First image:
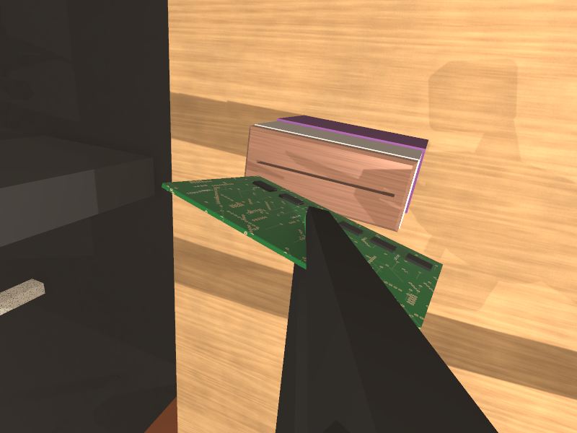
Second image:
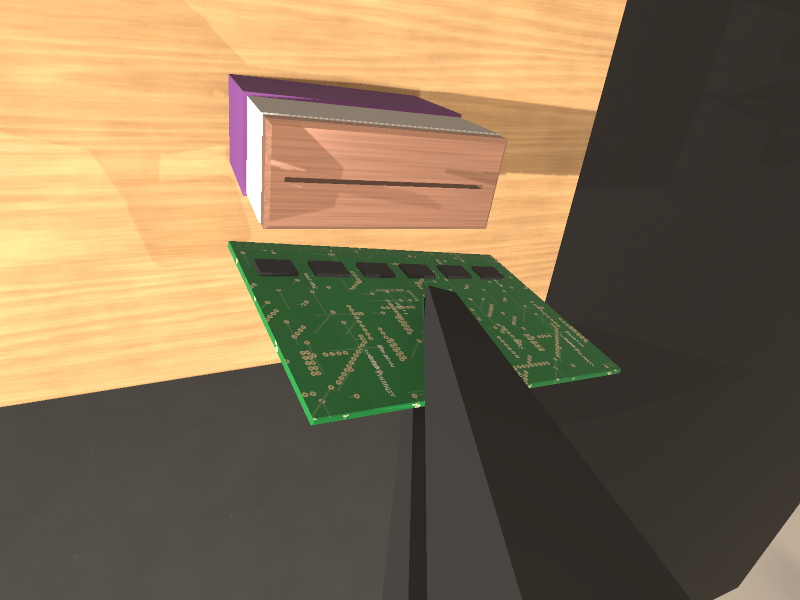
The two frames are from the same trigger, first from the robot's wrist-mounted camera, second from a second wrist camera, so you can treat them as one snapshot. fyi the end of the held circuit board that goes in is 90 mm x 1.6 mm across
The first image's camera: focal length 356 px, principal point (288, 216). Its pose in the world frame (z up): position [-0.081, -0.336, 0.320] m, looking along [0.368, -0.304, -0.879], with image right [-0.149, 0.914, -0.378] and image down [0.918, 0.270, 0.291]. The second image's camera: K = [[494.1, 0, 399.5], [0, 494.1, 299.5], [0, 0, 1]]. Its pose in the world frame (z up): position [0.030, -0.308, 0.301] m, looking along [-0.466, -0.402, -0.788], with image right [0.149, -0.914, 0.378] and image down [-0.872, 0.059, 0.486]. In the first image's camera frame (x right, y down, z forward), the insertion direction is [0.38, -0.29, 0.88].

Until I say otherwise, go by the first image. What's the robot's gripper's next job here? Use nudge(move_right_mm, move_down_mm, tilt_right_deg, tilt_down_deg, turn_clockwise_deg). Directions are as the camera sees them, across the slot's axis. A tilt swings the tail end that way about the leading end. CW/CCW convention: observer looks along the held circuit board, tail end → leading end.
nudge(-28.7, -2.5, 6, 8, -8)
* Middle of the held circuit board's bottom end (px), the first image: (340, 216)
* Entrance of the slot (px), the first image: (321, 177)
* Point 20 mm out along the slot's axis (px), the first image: (310, 184)
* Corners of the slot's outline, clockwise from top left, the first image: (259, 160), (391, 193), (390, 196), (258, 163)
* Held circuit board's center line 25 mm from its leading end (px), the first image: (317, 226)
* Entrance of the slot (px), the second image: (392, 183)
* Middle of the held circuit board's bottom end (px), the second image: (381, 251)
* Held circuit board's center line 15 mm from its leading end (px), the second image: (404, 278)
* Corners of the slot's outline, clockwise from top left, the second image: (289, 177), (479, 184), (478, 189), (289, 182)
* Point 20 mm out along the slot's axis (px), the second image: (411, 199)
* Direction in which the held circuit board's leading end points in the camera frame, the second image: [-0.47, -0.58, 0.67]
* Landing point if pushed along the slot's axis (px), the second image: (325, 186)
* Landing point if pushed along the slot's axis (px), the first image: (367, 185)
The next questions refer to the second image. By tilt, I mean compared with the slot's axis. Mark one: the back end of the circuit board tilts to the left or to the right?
right
